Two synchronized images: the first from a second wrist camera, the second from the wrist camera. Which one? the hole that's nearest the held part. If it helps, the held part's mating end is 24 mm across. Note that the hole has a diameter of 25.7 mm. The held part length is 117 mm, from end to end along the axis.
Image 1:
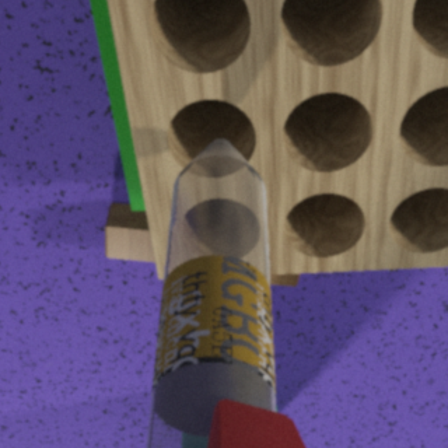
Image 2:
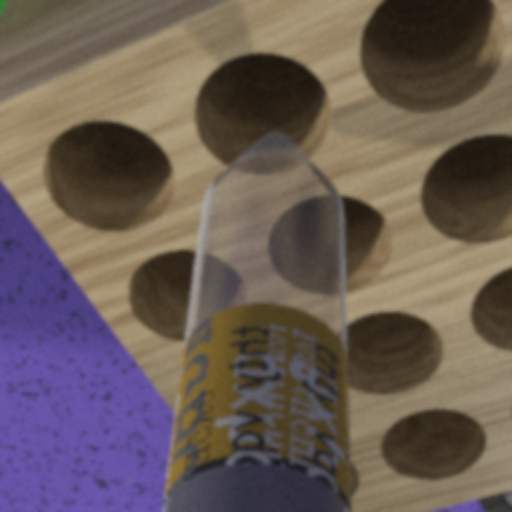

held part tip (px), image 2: x=276, y=145
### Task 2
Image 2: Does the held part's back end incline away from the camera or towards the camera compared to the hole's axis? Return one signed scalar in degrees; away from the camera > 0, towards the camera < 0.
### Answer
1
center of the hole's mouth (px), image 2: x=262, y=116
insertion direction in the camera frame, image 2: [0.00, -0.70, 0.72]
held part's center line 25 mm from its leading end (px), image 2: x=272, y=228
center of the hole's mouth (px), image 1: x=211, y=140
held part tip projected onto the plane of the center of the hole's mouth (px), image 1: x=221, y=135
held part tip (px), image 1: x=220, y=147
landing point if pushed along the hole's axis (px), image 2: x=276, y=125
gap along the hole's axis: 7 mm
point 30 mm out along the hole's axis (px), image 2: x=260, y=210
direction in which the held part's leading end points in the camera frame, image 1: [0.00, -0.72, 0.70]
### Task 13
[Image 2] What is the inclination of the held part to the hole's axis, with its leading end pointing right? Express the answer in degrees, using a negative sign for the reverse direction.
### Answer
2
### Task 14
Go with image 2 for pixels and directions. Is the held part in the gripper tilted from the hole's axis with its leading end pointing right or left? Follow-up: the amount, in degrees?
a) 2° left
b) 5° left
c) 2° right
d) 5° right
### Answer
c
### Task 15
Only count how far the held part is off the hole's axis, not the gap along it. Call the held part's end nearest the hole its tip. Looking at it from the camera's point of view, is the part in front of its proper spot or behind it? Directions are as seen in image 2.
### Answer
behind
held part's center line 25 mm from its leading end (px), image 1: x=219, y=203
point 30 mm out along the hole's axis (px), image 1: x=208, y=202
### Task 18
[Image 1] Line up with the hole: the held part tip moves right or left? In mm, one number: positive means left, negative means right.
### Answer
3
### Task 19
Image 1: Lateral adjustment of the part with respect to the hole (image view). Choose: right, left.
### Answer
Left
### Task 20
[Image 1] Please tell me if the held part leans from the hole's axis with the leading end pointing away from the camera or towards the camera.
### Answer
towards
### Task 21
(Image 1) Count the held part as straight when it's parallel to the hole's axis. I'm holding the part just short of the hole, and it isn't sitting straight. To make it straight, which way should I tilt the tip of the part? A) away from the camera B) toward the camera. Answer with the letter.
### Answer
A
